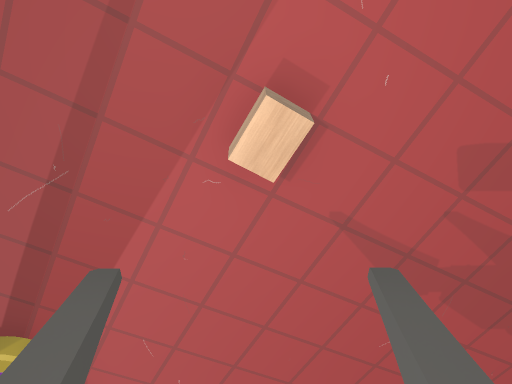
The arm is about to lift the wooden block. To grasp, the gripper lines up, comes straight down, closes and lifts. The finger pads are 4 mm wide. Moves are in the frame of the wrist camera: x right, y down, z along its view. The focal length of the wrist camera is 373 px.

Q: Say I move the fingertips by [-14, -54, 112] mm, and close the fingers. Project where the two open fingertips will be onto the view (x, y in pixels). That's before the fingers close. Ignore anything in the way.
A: [167, 134] and [283, 134]

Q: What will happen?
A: A finger hits the wooden block on the way in.

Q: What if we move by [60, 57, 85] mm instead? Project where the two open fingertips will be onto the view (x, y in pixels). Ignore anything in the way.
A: [306, 350] and [438, 349]

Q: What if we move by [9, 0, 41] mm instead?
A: [185, 250] and [360, 249]

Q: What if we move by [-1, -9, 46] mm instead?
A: [160, 225] and [330, 225]

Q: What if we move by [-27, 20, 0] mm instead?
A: [17, 348] and [266, 345]

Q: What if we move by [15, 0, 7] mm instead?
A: [181, 267] and [411, 266]

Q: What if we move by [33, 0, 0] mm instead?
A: [244, 273] and [489, 272]

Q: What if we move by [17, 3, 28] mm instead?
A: [200, 265] and [393, 264]
